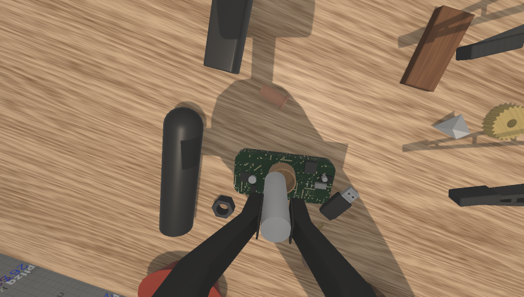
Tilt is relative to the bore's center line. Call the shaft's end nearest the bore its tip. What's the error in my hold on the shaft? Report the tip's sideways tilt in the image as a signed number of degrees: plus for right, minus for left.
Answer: -2°

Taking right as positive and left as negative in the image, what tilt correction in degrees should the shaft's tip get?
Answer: 2°

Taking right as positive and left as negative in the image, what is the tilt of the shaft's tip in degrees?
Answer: -2°

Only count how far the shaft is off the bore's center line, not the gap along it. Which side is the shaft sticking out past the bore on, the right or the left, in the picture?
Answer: left

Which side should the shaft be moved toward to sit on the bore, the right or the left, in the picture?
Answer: right
